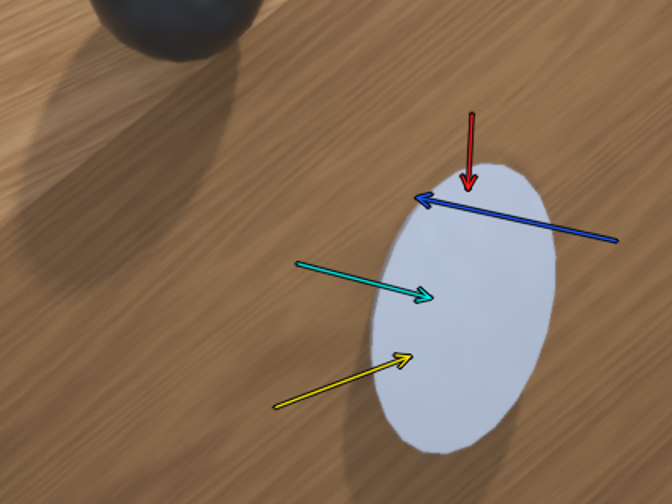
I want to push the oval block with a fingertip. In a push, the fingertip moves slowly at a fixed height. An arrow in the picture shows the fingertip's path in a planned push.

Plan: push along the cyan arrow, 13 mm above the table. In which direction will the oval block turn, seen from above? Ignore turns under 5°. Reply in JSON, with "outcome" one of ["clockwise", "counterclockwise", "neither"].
{"outcome": "neither"}
